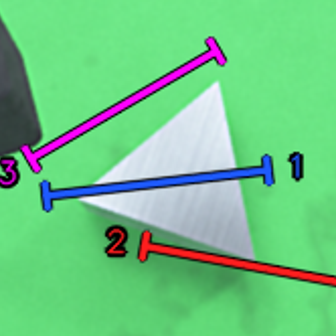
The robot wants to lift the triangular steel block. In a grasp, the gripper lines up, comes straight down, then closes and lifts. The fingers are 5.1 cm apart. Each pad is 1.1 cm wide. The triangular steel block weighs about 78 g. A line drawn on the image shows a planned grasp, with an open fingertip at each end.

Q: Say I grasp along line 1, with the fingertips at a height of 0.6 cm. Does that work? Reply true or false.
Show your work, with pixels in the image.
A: Open fingertips: (46, 195) and (267, 170)
Way in: clear.
The fingers overlap it by 0.7 cm from their tips.
Width at the pads: 3.4 cm
Once gripped, the pads press on it head-on.
Weight: about 78 g
Center of mass: (184, 184), 0.6 cm horizontally from the middle of where it's gripped
The pads can hold that.
Answer: true
